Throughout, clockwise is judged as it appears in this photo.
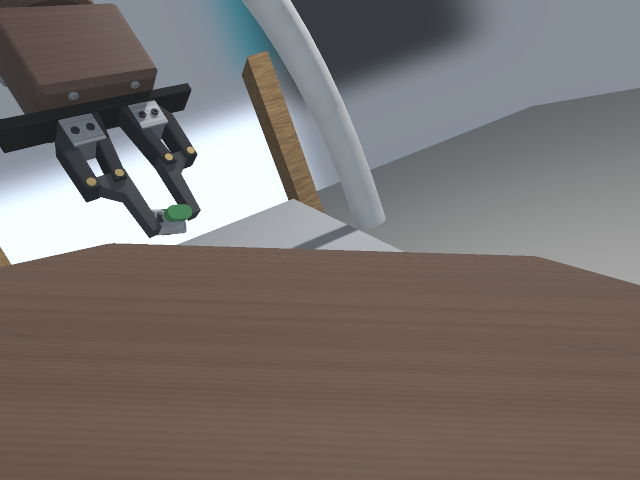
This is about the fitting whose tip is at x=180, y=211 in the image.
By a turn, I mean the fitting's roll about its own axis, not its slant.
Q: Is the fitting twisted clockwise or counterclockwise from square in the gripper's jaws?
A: Clockwise
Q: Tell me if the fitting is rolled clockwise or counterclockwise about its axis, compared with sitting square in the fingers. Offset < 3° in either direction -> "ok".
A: Clockwise
